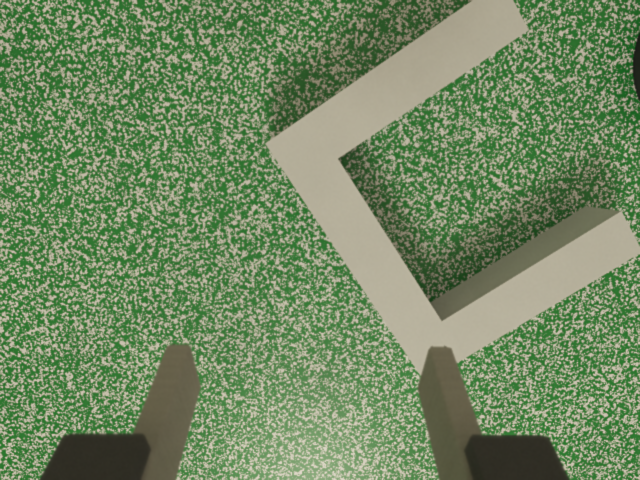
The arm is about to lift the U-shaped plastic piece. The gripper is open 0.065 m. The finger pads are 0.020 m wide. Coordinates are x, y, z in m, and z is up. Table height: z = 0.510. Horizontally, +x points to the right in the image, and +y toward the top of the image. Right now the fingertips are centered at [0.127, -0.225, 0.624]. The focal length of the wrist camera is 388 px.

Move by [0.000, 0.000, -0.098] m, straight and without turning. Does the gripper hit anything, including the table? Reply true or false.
true

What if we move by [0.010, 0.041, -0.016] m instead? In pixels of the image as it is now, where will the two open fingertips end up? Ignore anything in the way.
[237, 216] and [444, 219]

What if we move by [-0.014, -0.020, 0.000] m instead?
[155, 425] and [373, 425]

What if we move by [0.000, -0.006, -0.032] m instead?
[223, 336] and [397, 337]
